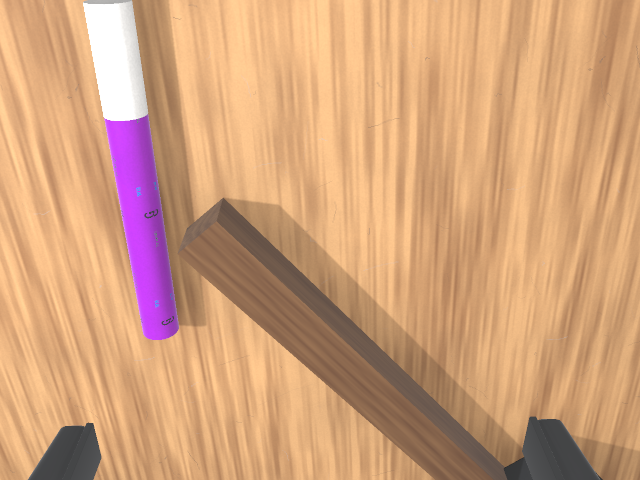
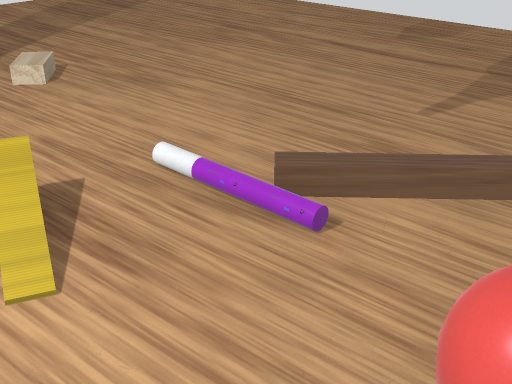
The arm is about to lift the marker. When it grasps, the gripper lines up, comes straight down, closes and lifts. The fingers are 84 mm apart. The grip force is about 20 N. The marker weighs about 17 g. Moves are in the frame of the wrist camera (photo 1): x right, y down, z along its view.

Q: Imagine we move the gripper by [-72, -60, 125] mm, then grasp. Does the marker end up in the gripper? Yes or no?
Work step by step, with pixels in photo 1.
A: Open fingertips: [30, 186] and [240, 184]
Their height above the table: 7 mm
Way in: clear.
The fingers overlap it by 10 mm from their tips.
Width at the pads: 15 mm
Once gripped, the pads press on it head-on.
Weight: about 17 g
Center of mass: [137, 186], 0 mm horizontally from the middle of where it's gripped
The pads can hold that.
Answer: Yes

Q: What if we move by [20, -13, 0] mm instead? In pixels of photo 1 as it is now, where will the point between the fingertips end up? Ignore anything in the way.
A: [415, 371]

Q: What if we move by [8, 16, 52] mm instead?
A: [342, 434]

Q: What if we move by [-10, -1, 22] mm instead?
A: [269, 399]

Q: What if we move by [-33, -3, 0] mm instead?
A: [146, 422]

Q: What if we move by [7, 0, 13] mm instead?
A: [344, 417]

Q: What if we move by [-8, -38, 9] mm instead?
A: [275, 244]

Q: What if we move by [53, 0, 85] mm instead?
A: [474, 355]
